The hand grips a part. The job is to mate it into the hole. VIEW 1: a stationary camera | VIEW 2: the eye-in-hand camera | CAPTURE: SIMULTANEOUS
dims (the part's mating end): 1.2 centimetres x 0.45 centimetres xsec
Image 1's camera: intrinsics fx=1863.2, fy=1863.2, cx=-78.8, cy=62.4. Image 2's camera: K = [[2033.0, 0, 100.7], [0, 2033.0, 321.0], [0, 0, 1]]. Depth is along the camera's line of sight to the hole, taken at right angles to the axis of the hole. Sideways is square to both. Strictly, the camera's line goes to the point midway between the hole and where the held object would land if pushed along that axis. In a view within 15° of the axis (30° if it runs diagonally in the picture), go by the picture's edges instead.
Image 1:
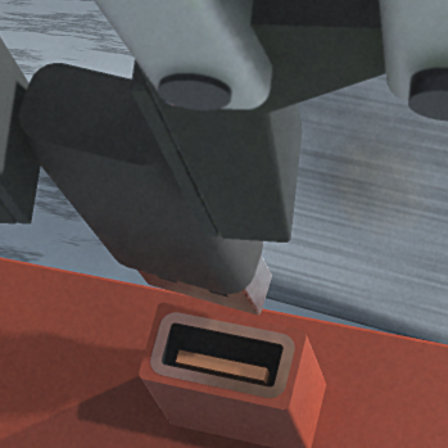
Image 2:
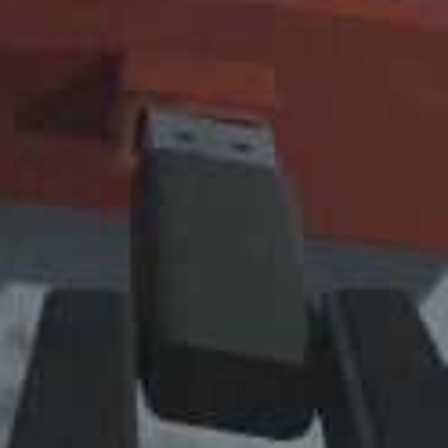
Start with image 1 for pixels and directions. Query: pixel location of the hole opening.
(221, 354)
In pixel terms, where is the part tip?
(209, 279)
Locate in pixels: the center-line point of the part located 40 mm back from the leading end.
(122, 148)
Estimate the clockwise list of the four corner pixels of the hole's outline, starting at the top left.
(171, 322), (284, 344), (273, 388), (160, 364)
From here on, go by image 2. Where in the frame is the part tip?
(205, 140)
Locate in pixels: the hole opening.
(195, 138)
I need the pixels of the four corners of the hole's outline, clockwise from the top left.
(137, 108), (259, 123), (252, 169), (131, 154)
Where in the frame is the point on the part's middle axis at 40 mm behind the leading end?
(227, 340)
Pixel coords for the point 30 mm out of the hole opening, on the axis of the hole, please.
(204, 237)
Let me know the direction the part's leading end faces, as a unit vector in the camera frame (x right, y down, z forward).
[0.00, -0.46, 0.89]
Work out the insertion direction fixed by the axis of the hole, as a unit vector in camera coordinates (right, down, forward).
[0.02, -0.37, 0.93]
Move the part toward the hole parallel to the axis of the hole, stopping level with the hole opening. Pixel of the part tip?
(201, 104)
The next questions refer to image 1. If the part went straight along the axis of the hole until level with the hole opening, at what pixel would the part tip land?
(230, 323)
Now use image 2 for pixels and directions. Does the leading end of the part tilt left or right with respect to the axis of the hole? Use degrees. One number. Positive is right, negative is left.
0
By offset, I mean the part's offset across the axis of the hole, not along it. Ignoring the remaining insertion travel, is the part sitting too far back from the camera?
No.
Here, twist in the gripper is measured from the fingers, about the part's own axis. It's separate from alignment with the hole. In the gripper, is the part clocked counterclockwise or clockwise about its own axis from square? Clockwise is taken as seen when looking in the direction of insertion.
clockwise
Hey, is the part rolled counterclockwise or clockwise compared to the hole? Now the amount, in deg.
clockwise, 4°
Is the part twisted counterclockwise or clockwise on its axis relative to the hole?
clockwise
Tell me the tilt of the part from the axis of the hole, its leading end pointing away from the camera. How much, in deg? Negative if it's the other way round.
-6
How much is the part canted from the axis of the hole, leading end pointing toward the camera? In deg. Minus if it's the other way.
6
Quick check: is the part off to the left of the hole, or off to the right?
It's off to the right.
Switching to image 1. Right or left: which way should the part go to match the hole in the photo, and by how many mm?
Left, 2.3 mm
